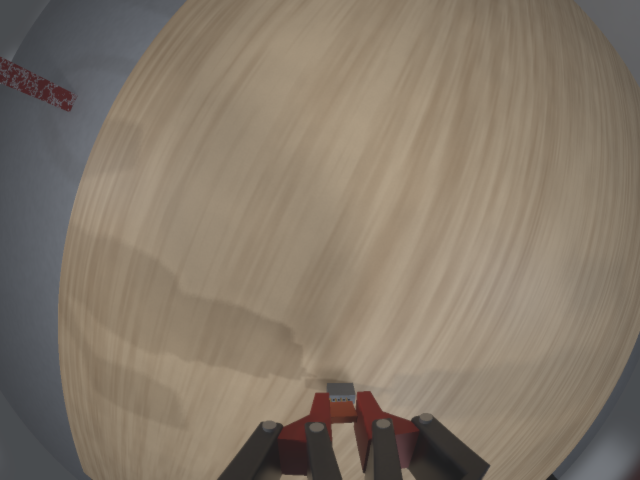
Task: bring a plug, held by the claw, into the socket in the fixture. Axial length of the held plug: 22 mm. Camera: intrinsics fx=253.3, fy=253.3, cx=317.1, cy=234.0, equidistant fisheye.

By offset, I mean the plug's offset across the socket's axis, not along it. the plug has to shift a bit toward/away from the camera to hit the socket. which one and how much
away, 3.9 mm
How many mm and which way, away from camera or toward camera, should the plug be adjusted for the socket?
3.9 mm away from the camera.
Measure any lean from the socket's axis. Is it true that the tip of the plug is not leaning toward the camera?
Yes
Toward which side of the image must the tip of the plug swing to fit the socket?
Right
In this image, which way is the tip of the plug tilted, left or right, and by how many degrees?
Left, 3 degrees
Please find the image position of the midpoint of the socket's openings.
x=341, y=400
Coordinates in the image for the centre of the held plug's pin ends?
x=338, y=398
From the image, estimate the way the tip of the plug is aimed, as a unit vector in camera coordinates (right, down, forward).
[-0.02, 0.19, 0.98]
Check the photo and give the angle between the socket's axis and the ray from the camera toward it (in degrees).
40
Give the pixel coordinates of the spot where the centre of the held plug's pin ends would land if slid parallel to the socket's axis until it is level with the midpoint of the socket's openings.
x=337, y=394
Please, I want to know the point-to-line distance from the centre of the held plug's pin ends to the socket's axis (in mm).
4.1
